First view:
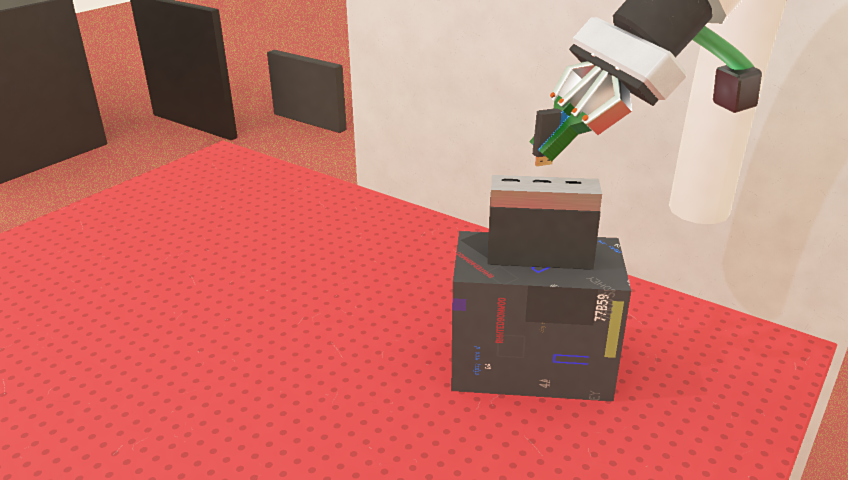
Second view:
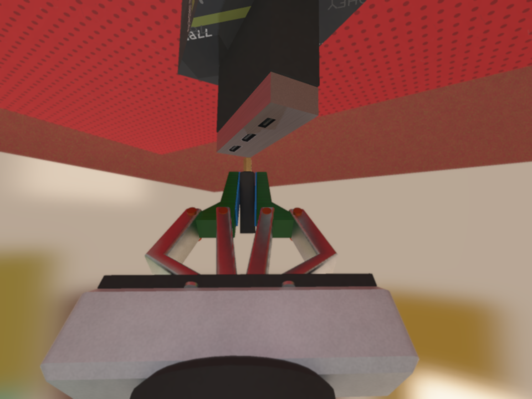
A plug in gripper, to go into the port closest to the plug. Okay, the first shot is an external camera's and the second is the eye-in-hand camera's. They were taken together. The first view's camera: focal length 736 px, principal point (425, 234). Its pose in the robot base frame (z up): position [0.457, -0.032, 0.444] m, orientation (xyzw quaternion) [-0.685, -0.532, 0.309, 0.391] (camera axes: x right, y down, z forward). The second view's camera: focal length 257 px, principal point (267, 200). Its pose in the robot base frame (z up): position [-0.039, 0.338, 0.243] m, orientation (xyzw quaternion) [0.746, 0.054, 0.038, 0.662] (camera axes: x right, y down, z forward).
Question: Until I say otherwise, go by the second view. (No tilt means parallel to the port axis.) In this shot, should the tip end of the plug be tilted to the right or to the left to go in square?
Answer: It should be tilted to the right.

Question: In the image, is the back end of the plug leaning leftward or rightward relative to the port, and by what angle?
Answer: Rightward, 2°

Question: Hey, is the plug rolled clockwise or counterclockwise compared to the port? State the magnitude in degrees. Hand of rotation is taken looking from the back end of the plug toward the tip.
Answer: Counterclockwise, 25 degrees
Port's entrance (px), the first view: (541, 181)
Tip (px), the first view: (543, 164)
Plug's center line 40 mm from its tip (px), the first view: (548, 116)
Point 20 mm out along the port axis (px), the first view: (543, 158)
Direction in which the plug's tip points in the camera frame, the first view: [-0.02, 0.85, 0.52]
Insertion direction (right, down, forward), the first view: [0.01, 0.86, 0.50]
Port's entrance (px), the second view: (248, 137)
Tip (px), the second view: (247, 160)
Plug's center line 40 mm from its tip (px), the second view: (247, 226)
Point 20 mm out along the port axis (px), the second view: (247, 169)
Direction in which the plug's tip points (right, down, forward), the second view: [-0.02, -0.99, 0.14]
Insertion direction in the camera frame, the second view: [0.01, -0.99, 0.12]
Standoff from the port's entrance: 0.0147 m
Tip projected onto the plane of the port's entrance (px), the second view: (248, 137)
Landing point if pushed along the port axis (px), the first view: (541, 181)
